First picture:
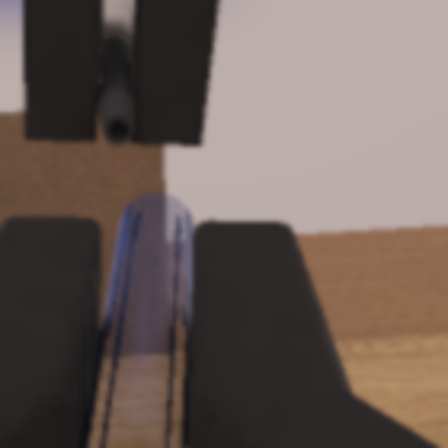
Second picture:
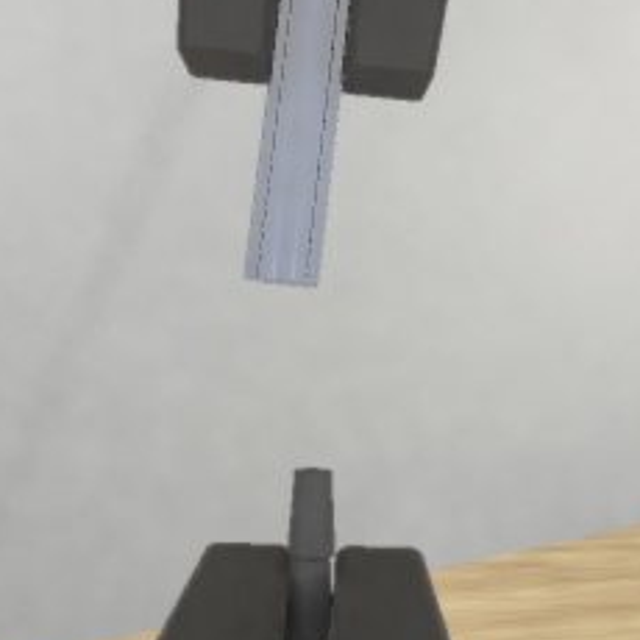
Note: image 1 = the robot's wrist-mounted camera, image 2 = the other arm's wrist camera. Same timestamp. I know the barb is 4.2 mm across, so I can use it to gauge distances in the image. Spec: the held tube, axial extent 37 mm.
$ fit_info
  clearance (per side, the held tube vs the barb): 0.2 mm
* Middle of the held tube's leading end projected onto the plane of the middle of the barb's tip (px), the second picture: x=275, y=464
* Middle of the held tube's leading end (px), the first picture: x=157, y=228
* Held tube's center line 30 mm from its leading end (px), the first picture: x=138, y=409
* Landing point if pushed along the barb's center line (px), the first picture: x=149, y=165
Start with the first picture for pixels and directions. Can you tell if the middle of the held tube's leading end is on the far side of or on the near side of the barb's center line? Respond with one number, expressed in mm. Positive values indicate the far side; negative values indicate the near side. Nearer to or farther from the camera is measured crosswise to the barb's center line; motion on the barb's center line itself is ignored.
4
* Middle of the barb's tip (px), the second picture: x=313, y=470
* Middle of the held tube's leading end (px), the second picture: x=280, y=283
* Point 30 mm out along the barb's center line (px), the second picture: x=320, y=128
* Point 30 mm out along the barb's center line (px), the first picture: x=125, y=253
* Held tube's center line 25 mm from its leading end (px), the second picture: x=312, y=22
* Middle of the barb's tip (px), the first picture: x=118, y=129
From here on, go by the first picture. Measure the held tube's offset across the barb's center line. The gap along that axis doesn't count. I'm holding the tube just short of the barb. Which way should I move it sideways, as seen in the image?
Left.
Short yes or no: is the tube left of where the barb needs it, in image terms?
No
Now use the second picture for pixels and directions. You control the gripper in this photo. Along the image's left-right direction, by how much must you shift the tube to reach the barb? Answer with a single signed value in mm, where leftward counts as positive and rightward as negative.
-3 mm
